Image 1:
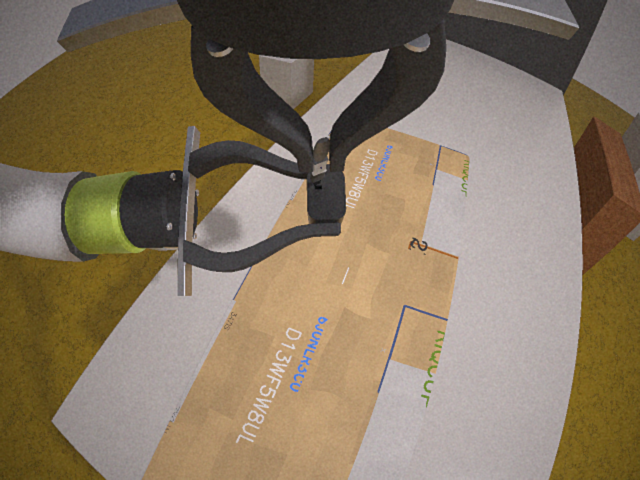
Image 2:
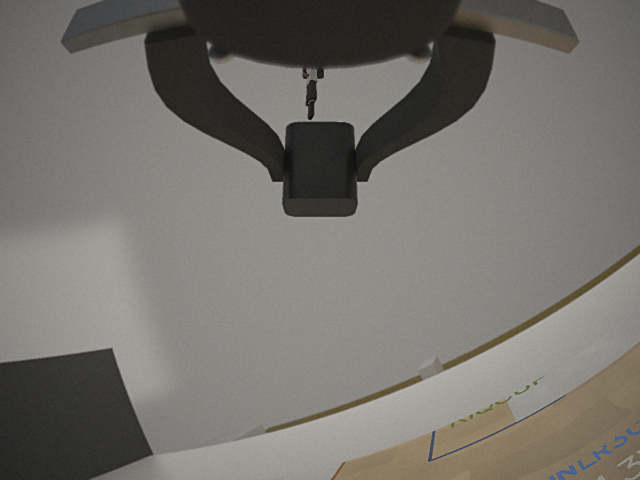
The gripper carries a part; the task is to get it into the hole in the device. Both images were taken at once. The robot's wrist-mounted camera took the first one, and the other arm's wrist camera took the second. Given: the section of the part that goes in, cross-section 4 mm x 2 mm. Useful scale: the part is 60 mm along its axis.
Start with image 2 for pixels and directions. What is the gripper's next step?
Swing the part's rear end 2 degrees toward the viewer, pivoting on its tip. Turn it 22 degrees clockwise, as seen from its rear end. Move the part 0.6 mm to the right and 1.0 mm away from the viewer. Then push it straight in.
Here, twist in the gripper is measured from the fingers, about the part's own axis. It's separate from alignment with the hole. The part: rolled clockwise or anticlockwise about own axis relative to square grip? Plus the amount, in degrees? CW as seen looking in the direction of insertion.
Can't tell exactly from this view: probably between 8 degrees clockwise and 28 degrees anticlockwise. I'd look again from closer, or from another side.
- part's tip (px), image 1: (316, 183)
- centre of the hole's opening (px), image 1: (318, 187)
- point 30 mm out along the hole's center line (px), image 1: (318, 170)
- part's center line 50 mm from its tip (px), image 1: (321, 149)
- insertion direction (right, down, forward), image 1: [-0.01, 0.15, 0.99]
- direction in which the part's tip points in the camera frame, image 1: [-0.05, 0.15, 0.99]
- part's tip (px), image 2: (310, 118)
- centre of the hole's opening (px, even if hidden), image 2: (311, 129)
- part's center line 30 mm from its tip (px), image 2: (311, 74)
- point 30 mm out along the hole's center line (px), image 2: (312, 82)
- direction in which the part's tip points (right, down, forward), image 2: [0.00, 0.95, -0.30]
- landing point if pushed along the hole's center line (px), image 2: (310, 128)
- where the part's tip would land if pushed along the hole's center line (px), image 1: (316, 186)
